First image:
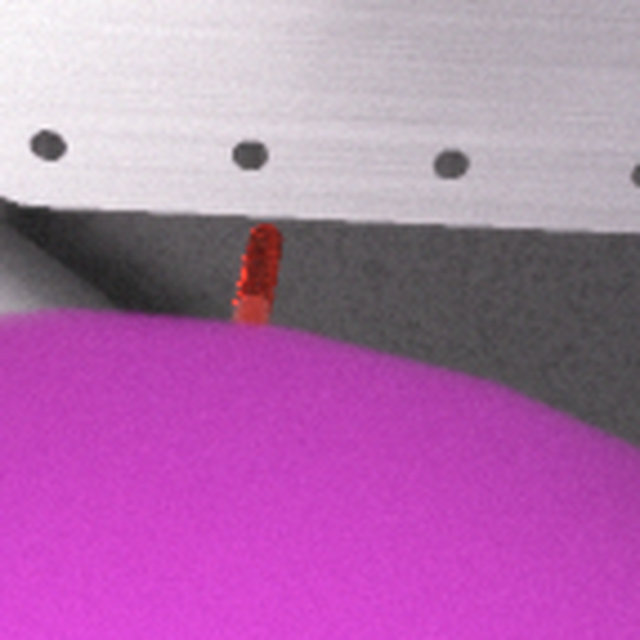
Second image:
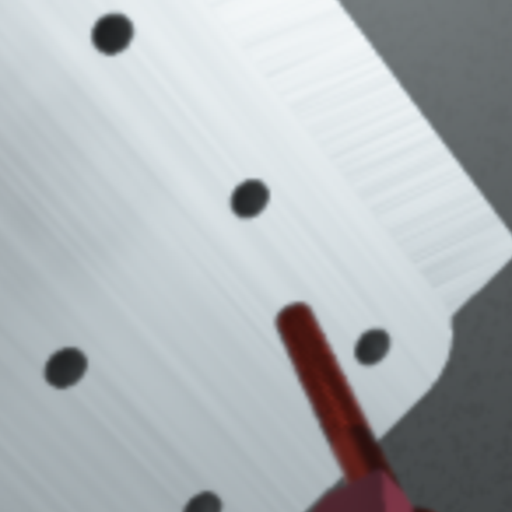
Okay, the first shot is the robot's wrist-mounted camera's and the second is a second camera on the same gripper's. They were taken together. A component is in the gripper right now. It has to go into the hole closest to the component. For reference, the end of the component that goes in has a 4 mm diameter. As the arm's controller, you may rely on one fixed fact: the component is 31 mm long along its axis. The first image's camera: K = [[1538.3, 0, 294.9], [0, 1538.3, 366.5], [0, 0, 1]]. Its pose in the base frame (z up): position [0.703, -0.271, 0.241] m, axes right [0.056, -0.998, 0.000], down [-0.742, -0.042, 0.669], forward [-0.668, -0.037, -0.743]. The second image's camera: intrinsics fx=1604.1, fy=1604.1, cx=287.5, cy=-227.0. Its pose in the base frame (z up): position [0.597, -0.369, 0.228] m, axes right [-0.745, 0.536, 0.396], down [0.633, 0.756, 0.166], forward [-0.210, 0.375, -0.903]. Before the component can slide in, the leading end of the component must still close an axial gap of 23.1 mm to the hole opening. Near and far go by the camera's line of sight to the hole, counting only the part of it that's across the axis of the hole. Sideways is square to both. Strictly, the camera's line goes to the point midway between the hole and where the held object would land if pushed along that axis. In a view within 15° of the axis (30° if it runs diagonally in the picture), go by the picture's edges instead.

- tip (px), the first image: [266, 238]
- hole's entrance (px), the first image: [250, 155]
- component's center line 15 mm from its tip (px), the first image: [254, 303]
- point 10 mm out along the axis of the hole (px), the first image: [248, 202]
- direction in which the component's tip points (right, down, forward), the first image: [0.07, -0.52, 0.85]
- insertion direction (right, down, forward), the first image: [0.00, -0.67, 0.74]
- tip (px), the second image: [293, 318]
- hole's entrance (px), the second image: [249, 198]
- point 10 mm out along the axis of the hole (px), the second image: [286, 238]
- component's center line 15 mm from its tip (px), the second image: [347, 430]
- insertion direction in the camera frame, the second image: [-0.40, -0.17, 0.90]
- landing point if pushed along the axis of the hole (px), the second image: [206, 215]
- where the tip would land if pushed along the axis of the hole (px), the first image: [269, 125]

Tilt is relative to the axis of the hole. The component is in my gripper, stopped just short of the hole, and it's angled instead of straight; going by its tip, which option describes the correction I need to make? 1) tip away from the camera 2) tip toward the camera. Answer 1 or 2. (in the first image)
2

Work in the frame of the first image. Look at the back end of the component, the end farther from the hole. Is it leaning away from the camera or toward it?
Toward it

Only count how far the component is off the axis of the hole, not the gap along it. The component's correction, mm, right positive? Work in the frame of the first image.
-2 mm

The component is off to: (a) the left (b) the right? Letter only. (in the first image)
b

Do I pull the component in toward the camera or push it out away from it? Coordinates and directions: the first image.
Push it out away from the camera, 5 mm.

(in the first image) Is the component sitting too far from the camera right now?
No

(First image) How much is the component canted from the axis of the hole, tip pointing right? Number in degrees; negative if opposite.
4.2

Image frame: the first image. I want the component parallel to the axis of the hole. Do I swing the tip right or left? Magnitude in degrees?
left, 4.2°
